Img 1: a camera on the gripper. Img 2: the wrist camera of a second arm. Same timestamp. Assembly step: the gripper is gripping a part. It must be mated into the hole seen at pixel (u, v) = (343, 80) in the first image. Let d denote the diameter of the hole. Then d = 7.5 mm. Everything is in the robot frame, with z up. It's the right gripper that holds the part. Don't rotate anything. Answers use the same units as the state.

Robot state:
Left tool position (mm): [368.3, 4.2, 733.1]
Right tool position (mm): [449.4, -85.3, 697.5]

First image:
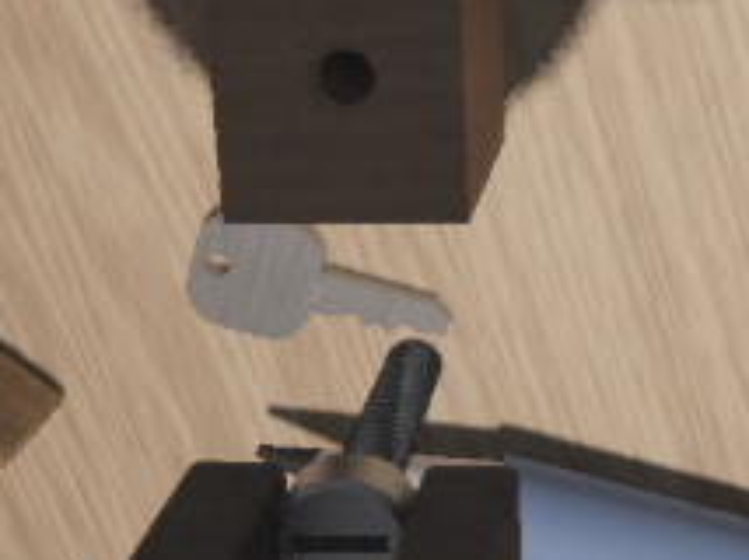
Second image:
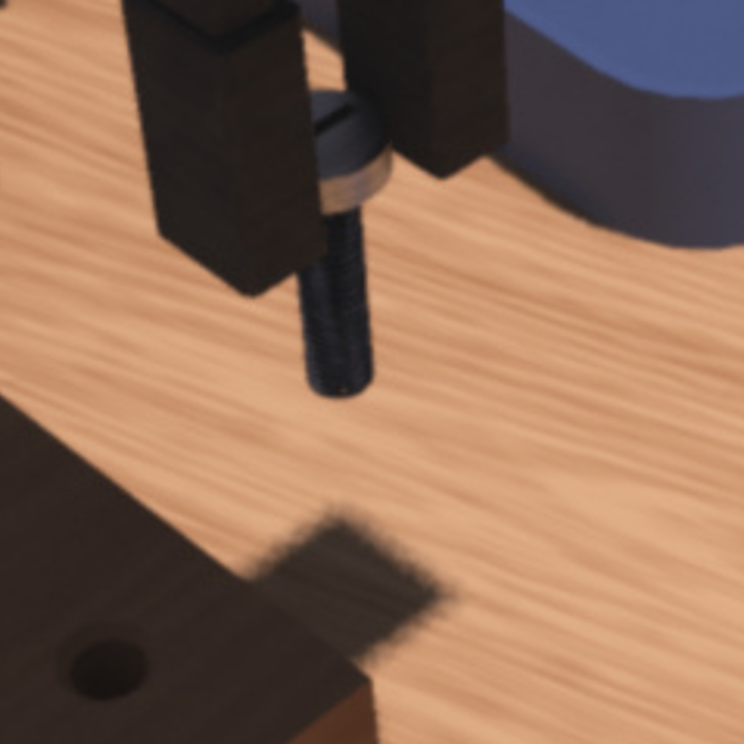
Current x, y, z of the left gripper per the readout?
[368.3, 4.2, 733.1]
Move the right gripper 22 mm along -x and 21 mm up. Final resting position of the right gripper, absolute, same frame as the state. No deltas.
[427.4, -85.3, 718.5]
